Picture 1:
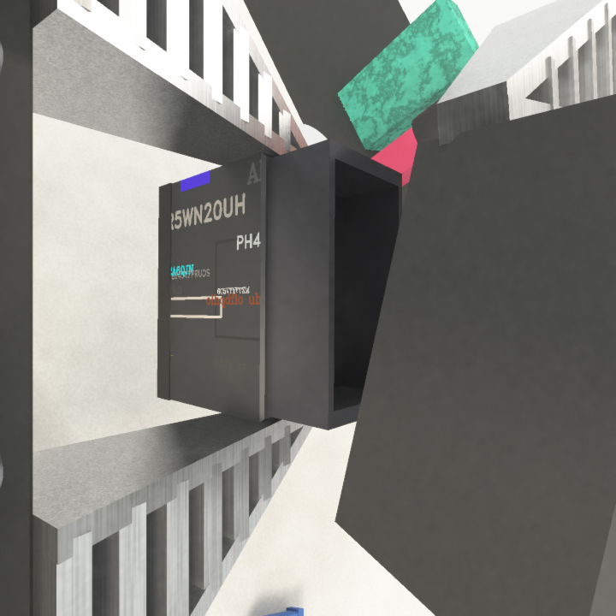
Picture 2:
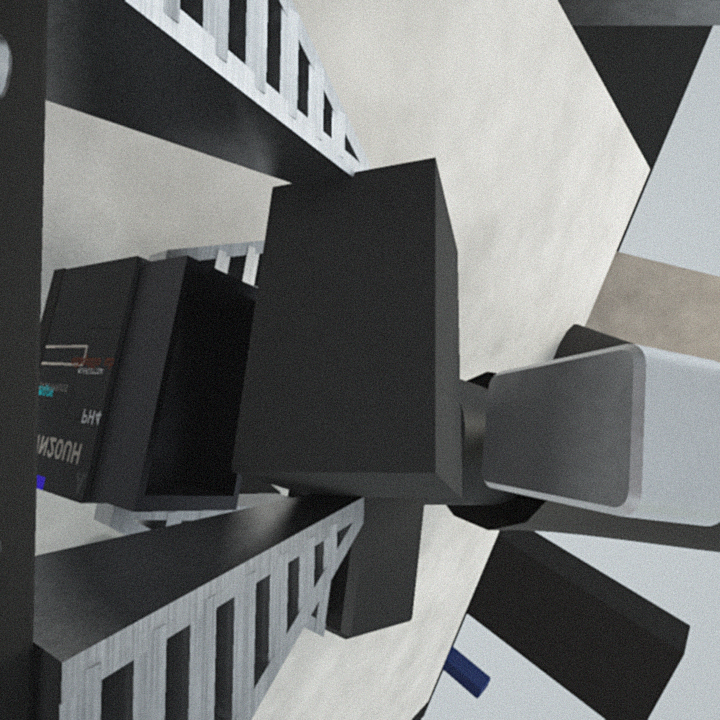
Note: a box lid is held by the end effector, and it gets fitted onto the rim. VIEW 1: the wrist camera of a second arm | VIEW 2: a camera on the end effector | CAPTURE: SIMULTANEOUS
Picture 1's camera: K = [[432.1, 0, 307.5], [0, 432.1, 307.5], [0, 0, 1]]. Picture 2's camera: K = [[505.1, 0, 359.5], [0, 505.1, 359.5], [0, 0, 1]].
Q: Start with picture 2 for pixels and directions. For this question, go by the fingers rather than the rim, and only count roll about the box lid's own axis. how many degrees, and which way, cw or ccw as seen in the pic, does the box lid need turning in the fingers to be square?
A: 21° ccw

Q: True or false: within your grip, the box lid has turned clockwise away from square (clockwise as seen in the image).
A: True

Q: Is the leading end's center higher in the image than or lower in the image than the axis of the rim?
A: higher

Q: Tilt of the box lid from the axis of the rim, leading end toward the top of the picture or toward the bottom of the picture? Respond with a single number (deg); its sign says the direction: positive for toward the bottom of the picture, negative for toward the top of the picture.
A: 5

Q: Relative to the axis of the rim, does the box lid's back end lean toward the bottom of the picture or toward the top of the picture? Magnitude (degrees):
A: 5° up

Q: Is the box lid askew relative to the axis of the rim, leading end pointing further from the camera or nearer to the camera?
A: nearer

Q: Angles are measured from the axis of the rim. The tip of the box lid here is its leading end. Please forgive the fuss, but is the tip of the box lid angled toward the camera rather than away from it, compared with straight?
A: Yes

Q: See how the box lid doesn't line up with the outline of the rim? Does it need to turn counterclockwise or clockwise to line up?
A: counterclockwise

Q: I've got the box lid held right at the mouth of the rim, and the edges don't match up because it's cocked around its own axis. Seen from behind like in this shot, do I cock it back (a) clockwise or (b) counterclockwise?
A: b

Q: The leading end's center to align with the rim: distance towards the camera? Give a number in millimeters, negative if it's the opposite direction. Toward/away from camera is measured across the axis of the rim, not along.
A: 5
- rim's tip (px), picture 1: [369, 287]
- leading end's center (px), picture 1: [442, 346]
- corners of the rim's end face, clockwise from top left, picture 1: [329, 138], [402, 173], [401, 406], [328, 430]
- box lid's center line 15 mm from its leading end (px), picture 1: [544, 372]
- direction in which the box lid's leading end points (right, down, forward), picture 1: [-0.53, -0.13, 0.84]
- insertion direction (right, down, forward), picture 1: [-0.75, 0.00, 0.66]
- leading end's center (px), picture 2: [289, 346]
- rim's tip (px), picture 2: [213, 389]
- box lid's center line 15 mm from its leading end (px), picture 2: [368, 340]
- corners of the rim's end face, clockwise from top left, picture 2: [187, 255], [273, 295], [236, 510], [133, 512]
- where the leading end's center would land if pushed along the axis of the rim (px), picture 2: [234, 346]
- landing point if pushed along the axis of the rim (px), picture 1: [358, 341]

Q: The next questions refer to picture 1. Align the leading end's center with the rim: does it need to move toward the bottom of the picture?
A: no

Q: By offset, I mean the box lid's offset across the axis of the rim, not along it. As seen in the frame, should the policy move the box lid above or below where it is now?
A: Above
